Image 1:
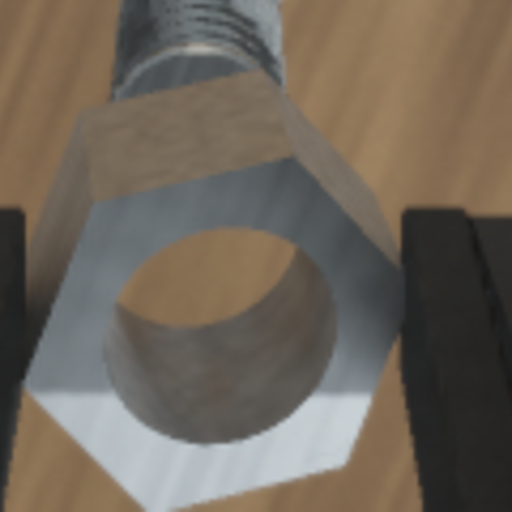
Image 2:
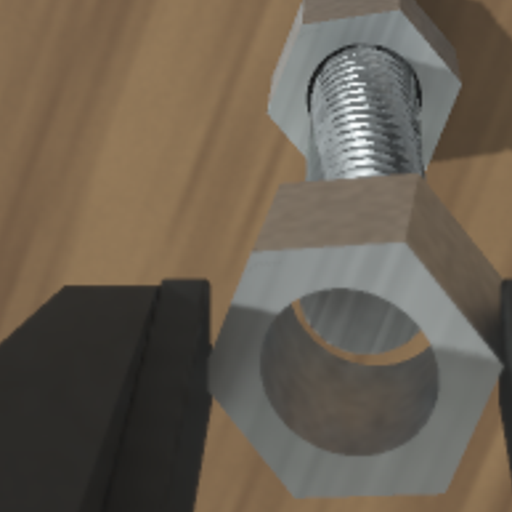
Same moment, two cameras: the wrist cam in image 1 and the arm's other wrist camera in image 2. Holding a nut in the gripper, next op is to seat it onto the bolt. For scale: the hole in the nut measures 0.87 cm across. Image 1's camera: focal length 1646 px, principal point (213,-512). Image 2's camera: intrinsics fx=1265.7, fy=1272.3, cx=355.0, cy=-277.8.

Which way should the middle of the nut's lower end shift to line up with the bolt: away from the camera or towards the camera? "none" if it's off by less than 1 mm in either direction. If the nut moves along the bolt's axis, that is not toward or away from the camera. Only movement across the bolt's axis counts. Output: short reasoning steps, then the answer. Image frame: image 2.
Image 2: leading end at (368,289), bolt at (367,293)
Image 1: leading end at (196,228), bolt at (197,132)
Let g be the gap along the axis, d the offset away from image 2's camera, and s the offset to the right in image 2
s ≈ 0.1 mm
In image 2 it looks -0.2 mm out along the axis: 0.54 g + 0.84 d = -0.2
In image 1 it looks 3.6 mm out along the axis: 0.5 g - 0.87 d + 0.03 s = 3.6
Solving: g = 3.2 mm, d = -2.3 mm
So: Away
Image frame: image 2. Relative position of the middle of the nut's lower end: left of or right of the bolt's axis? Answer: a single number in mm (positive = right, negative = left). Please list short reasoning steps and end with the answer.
Leading end at (368,289), bolt at (367,293)
Gap along the axis ≈ 3.3 mm
Pushed straight on, it lands at (368,254)
Its miss has a component of 1.4 px right
Scale that way ≈ 18.01 px/mm
Offset = 1.4 / 18.01 = 0.1 mm
So: 0.1
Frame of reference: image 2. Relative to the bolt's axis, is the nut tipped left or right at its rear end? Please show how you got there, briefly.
Leading end at (368,289)
10 mm back along its center line: (337,419)
If it were straight, that would be at (370,420)
The difference has a component of 33.5 px left
At about 22.19 px/mm, that's 33.5 / 22.19 = 1.5 mm
Its rear end leans asin(1.5 / 10) = 9° that way, so its leading end points right
So: Left
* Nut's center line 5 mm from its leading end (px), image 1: (214,306)
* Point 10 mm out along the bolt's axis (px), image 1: (195,279)
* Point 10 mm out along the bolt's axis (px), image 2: (369,417)
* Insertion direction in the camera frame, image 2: [0.00, -0.15, 0.99]
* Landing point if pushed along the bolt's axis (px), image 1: (196,183)
